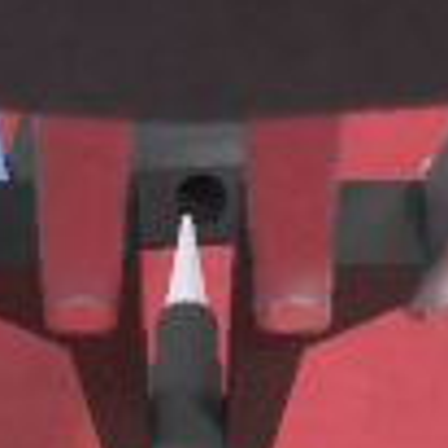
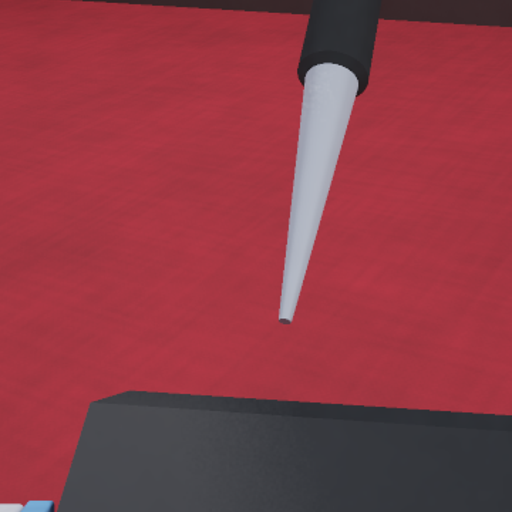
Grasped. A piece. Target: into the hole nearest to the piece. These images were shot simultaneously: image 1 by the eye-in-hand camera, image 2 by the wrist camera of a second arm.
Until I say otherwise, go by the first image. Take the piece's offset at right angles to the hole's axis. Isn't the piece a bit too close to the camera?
Yes
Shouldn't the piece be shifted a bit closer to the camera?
No
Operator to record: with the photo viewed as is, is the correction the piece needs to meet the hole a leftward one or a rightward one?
Rightward
